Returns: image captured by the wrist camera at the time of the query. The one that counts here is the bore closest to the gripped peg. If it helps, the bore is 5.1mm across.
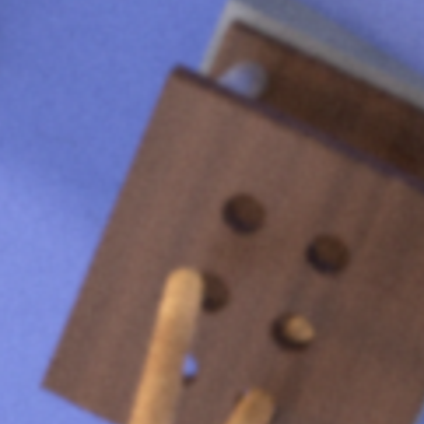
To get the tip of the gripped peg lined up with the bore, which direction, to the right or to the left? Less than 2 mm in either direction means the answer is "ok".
ok
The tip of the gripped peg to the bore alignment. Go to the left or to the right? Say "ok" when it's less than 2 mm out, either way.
ok
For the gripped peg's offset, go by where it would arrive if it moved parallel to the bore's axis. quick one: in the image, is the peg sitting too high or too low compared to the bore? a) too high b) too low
a
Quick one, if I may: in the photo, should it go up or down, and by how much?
Down, 3.9 mm
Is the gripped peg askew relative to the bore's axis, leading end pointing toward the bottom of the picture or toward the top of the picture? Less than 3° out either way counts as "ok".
up
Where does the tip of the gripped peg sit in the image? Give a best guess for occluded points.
(186, 283)
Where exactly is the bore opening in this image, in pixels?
(208, 293)
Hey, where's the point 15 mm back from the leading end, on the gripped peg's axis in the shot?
(170, 347)
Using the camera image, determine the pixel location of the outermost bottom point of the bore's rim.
(209, 312)
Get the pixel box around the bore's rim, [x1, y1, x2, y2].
[188, 274, 228, 312]
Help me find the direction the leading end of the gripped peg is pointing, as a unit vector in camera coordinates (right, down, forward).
[0.07, -0.42, 0.90]
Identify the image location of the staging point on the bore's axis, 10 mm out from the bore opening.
(186, 322)
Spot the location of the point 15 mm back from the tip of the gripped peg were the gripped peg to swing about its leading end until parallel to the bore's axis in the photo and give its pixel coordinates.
(148, 328)
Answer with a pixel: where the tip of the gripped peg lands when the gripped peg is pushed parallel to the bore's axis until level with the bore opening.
(203, 263)
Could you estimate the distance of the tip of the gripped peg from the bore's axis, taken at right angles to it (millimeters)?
4.0
